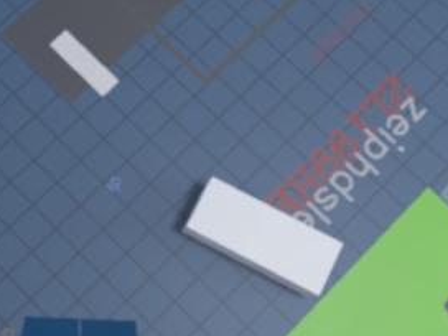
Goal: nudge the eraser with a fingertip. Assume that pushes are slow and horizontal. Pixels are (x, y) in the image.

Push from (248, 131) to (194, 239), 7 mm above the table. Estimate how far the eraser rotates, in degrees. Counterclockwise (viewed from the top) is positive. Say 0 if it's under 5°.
59

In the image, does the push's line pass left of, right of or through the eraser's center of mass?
Left of it

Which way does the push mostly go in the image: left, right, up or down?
down
